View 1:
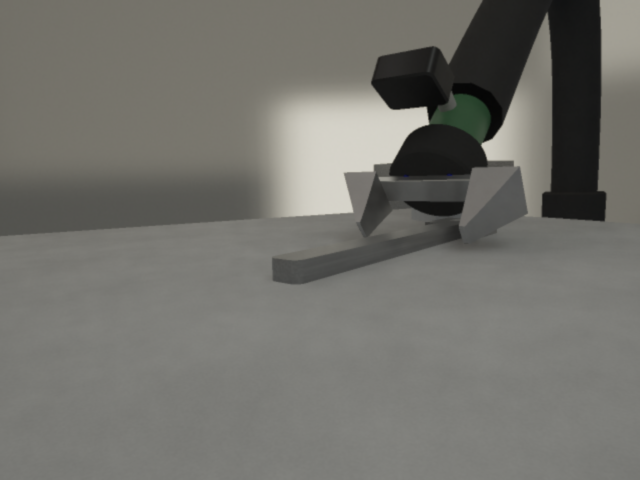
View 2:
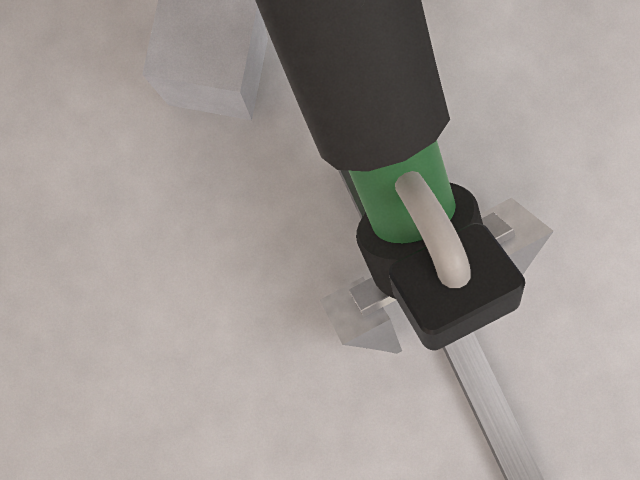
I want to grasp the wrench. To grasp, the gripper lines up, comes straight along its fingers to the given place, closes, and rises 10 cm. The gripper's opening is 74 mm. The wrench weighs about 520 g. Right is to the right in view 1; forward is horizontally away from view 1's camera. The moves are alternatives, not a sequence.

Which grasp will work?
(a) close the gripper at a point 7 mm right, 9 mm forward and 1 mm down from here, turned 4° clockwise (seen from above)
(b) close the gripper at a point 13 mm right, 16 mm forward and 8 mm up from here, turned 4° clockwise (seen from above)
(a)

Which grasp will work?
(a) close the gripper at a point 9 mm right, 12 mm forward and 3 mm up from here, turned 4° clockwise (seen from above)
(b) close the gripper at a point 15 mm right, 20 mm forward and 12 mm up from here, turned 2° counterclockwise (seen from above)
(a)

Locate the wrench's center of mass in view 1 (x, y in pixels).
(412, 239)

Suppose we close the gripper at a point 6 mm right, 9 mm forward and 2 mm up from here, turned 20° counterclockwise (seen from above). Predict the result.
It slips out of the fingers as they lift.

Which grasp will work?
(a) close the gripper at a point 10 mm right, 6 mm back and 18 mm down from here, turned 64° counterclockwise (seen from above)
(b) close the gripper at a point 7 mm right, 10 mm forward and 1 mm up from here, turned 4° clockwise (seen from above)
(b)

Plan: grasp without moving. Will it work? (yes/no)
yes

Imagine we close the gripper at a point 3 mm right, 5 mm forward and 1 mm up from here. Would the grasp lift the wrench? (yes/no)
yes

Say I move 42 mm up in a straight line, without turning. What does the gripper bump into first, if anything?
Nothing

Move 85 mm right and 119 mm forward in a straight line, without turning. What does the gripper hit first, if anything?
The plastic cube

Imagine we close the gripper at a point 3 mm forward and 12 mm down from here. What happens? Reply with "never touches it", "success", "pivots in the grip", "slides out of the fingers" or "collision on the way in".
collision on the way in

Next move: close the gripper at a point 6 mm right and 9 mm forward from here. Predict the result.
It's held firmly, and lifts cleanly.
